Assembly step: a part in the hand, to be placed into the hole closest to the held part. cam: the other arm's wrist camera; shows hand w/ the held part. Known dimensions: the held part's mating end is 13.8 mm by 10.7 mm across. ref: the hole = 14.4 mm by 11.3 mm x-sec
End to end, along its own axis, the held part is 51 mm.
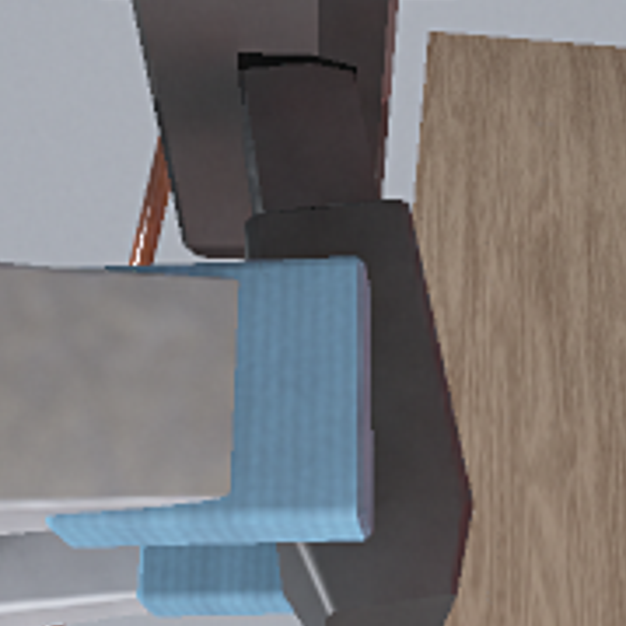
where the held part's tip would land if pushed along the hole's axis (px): [297, 92]
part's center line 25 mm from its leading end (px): [335, 332]

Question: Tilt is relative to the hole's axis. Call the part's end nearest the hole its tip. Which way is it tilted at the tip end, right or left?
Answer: left

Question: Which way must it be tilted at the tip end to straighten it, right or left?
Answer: right
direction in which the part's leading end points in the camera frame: [-0.17, -0.84, 0.52]
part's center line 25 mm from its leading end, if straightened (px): [291, 343]

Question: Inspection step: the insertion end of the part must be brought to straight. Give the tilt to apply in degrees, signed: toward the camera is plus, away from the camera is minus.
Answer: 4.4°

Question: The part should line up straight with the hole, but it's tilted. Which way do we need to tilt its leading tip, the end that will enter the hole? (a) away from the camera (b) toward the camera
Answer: b
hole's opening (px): [298, 92]
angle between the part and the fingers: 99.7 deg
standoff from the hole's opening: 1 mm
